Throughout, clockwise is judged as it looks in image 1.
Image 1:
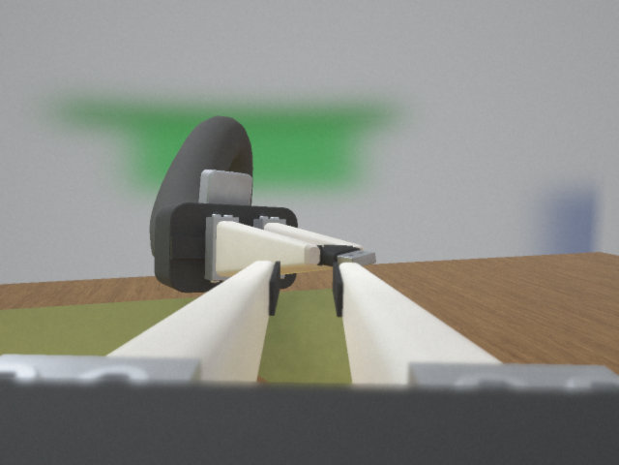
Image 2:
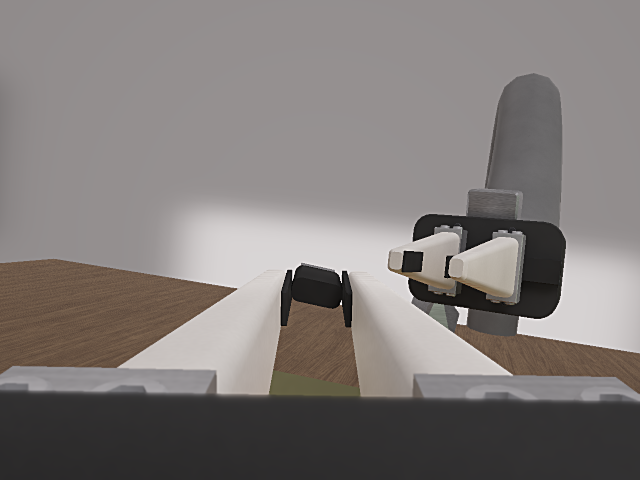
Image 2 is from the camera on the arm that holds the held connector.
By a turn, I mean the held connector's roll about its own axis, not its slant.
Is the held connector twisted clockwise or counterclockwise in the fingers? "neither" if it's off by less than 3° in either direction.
Counterclockwise
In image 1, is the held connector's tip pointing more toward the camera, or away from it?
Toward
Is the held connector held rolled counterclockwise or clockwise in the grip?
Counterclockwise
